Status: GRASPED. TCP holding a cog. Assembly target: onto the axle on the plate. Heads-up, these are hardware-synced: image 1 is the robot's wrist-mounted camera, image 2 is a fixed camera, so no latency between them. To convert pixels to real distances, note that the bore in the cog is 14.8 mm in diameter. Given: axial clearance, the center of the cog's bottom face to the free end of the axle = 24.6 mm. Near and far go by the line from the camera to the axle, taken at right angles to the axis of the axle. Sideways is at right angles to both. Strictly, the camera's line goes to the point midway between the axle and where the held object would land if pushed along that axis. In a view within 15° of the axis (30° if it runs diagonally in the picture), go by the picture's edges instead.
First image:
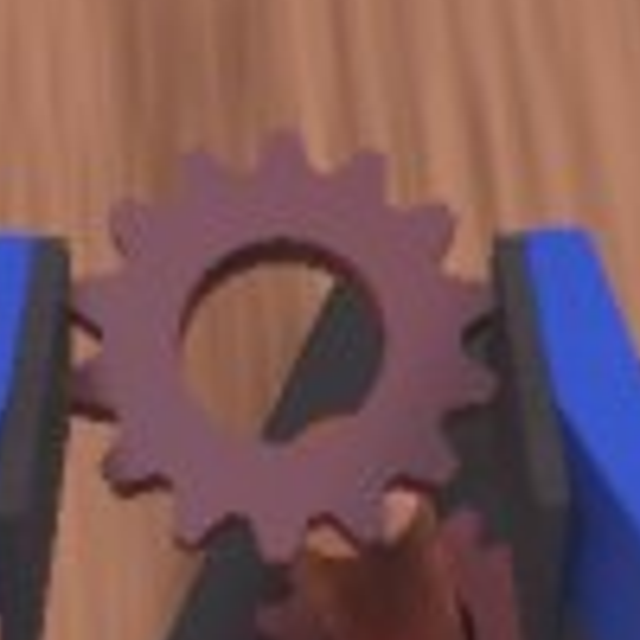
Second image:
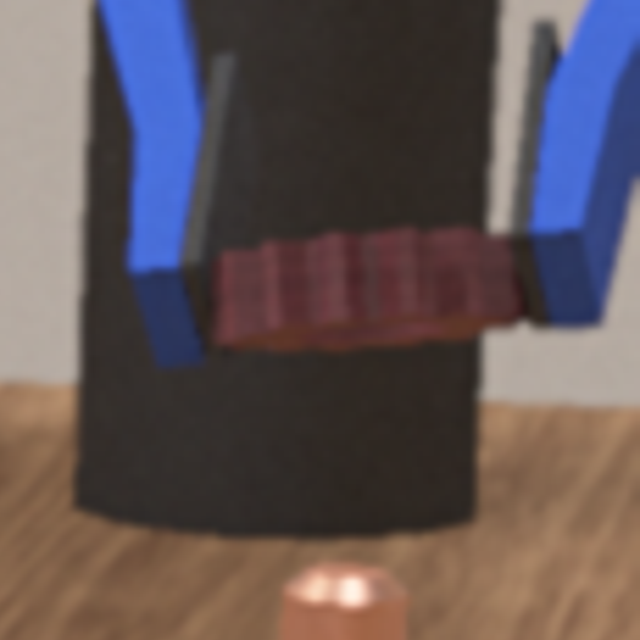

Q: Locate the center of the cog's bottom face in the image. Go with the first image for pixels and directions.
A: (282, 361)
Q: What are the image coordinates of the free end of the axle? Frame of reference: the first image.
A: (345, 476)
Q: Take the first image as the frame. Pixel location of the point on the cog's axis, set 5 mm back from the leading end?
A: (282, 348)
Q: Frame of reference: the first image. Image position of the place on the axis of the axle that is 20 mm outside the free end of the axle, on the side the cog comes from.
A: (313, 386)
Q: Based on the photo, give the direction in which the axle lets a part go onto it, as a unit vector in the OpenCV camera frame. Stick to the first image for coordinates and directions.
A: [0.06, 0.46, 0.88]
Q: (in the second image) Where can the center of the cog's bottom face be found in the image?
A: (372, 332)
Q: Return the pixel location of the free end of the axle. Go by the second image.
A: (346, 572)
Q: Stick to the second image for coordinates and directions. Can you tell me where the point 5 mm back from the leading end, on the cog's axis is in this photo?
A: (369, 283)
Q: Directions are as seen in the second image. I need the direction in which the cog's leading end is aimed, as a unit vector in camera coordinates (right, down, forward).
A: [0.04, 1.00, -0.06]
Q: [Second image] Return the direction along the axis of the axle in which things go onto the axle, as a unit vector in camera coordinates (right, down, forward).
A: [0.01, 0.98, 0.19]
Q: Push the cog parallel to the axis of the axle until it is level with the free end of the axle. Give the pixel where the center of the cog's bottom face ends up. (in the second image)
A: (363, 573)
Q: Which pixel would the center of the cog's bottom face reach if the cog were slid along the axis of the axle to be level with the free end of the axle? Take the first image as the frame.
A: (324, 475)
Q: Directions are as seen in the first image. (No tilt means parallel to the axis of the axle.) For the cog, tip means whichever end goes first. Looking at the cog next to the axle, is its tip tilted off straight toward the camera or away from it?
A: Its tip is tilted off away from the camera.
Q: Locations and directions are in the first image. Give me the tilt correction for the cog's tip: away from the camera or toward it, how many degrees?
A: Toward the camera, 14.1°
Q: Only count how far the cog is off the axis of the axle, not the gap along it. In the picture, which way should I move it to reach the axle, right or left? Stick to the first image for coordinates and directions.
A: right
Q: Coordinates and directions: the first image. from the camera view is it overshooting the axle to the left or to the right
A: to the left
